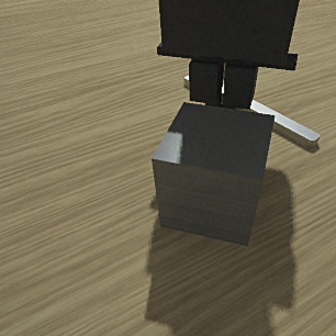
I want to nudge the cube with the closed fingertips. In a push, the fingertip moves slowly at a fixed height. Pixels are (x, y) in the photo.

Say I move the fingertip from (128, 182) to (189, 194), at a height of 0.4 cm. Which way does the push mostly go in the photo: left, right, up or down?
right

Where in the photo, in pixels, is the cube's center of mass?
(215, 173)

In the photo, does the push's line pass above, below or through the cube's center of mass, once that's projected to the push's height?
Through it

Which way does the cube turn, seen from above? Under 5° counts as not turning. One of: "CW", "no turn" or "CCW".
no turn
